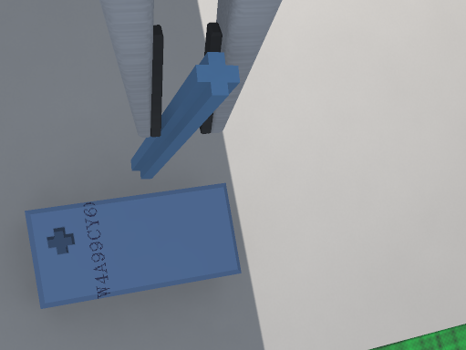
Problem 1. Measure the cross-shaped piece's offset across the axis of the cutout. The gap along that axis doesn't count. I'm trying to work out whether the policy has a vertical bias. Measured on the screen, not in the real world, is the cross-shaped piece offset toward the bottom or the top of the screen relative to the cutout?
Top
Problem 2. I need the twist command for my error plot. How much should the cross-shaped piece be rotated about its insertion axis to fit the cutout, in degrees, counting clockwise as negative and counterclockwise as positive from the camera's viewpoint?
5°
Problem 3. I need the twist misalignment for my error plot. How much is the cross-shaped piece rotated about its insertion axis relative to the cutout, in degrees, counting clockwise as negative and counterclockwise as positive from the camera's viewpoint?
-5°
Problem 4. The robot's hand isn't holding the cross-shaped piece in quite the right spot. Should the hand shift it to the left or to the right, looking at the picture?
It should shift it to the left.
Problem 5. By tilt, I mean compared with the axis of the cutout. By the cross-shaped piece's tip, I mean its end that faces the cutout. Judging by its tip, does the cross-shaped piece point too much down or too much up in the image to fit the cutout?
down
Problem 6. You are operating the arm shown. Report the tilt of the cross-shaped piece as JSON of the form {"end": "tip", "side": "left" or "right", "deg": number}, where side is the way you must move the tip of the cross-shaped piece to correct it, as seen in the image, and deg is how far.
{"end": "tip", "side": "right", "deg": 2}
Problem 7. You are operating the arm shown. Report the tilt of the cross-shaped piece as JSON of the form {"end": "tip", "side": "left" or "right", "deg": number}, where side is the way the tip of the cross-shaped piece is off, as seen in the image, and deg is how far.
{"end": "tip", "side": "left", "deg": 2}
